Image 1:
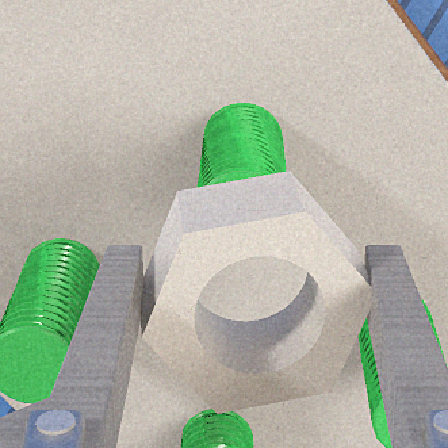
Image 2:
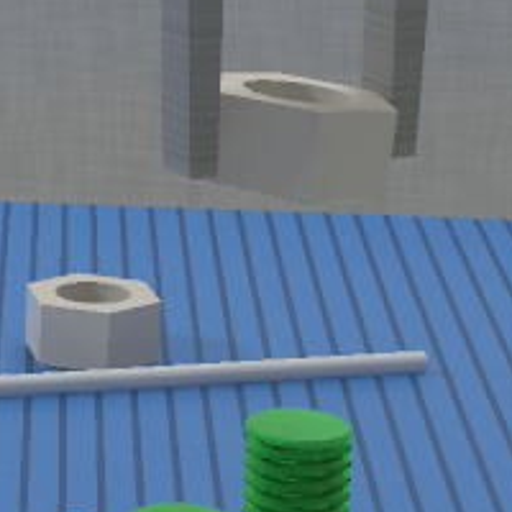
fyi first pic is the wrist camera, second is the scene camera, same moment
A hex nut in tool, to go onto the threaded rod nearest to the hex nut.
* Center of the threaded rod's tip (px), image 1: (241, 215)
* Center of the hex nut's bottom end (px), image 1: (248, 267)
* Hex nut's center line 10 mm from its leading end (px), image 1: (254, 295)
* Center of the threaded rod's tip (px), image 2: (298, 424)
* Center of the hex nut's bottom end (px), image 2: (285, 180)
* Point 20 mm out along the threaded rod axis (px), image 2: (302, 321)
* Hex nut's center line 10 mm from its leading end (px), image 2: (293, 128)
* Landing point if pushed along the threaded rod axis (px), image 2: (277, 407)
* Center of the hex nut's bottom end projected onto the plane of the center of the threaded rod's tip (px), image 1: (248, 172)

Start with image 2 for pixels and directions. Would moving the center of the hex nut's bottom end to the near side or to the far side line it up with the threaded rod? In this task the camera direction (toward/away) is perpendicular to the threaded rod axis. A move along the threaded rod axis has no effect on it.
Near side

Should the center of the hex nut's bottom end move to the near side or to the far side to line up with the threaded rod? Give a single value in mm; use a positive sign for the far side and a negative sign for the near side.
-8.8

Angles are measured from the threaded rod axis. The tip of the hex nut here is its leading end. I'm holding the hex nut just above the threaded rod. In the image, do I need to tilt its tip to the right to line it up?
Yes

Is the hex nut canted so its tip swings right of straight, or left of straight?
Left

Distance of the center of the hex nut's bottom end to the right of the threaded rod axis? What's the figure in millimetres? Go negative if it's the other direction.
-4.0

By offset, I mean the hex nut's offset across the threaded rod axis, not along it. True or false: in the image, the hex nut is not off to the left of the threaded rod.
False

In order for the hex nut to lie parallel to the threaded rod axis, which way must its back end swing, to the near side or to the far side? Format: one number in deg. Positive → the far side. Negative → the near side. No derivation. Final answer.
-3

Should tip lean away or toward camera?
away
